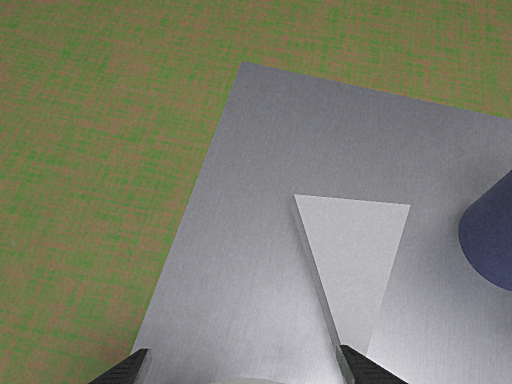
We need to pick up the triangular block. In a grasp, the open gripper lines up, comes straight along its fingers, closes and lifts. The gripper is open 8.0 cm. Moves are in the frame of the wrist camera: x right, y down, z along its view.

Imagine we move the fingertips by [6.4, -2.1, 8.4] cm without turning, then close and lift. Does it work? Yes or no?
Yes
